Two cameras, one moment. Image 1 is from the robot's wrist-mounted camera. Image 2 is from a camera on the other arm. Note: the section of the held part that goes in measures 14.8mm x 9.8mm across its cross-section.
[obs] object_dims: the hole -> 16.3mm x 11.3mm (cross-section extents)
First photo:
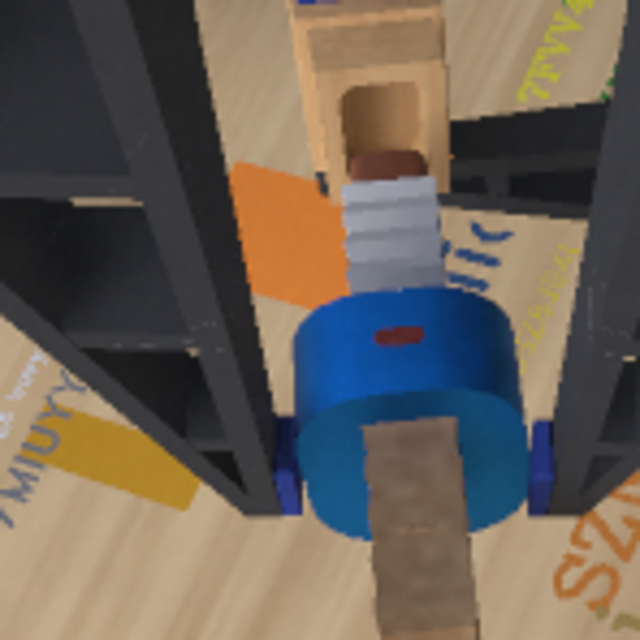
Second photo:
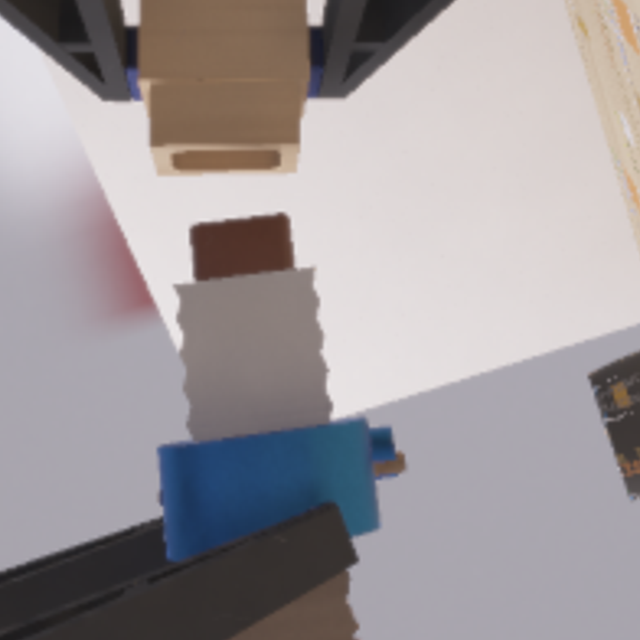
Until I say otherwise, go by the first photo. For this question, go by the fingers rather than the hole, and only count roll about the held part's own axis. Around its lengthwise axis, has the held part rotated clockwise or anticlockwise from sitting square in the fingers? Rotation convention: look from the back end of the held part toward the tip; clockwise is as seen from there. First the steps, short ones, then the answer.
Across its tip, its midline runs from (356, 194) to (428, 187)
Square in the fingers, that would run from (356, 192) to (428, 190)
So it's rolled about 5° anticlockwise
Final answer: anticlockwise
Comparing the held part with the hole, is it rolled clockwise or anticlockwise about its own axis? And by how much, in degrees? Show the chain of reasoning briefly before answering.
Across its tip, its midline runs from (356, 194) to (428, 187)
Matched to the hole, that would run from (356, 193) to (428, 189)
So it's rolled about 3° anticlockwise
Final answer: 3° anticlockwise
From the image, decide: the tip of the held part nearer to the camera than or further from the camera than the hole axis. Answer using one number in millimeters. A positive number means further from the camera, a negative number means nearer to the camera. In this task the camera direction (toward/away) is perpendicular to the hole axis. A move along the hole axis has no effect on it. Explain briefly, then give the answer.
The first photo: tip at (392, 191), hole at (385, 135)
The second photo: tip at (239, 222), hole at (226, 160)
Let g be the gap along the axis, d the offset away from the first photo's camera, and s the offset to the right in the first photo
s ≈ -0.7 mm
In the first photo it looks 7.1 mm out along the axis: 0.61 g + 0.79 d = 7.1
In the second photo it looks 9.1 mm out along the axis: 0.96 g - 0.03 d - 0.27 s = 9.1
Solving: g = 9.3 mm, d = 1.8 mm
Final answer: +1.8
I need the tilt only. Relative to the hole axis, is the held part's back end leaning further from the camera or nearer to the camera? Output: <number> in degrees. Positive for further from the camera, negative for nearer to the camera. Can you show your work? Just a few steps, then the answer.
If it were straight, the held part would be seen about 39° from end-on
It's seen about 45° from end-on
Its back end leans 45 - 39 = 6° further from the camera, so its tip points nearer to the camera
Final answer: +6
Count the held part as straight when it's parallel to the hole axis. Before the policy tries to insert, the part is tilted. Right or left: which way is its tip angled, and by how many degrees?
Right, 5 degrees
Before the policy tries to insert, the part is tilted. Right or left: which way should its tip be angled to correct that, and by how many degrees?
Left, 5 degrees
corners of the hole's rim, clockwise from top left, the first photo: (337, 87), (424, 79), (430, 179), (348, 188)
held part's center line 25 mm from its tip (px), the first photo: (405, 337)
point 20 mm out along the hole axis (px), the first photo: (406, 233)
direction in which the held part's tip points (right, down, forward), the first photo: [-0.13, -0.85, 0.51]
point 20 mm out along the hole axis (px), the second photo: (228, 294)
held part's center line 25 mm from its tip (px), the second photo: (259, 393)
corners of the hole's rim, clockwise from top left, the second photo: (168, 151), (282, 149), (280, 169), (173, 171)
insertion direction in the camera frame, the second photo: [-0.05, -0.96, 0.28]
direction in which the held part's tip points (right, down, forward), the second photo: [-0.13, -0.97, 0.19]
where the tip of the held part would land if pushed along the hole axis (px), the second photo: (238, 161)
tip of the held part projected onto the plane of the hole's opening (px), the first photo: (383, 146)
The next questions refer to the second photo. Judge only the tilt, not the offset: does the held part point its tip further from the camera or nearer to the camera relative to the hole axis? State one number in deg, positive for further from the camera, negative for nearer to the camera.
-4
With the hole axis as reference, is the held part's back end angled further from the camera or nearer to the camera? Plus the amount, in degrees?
4° further
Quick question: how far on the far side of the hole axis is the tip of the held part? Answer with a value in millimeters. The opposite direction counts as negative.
+0.5
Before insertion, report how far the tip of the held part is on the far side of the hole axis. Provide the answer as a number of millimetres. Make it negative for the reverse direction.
+0.5
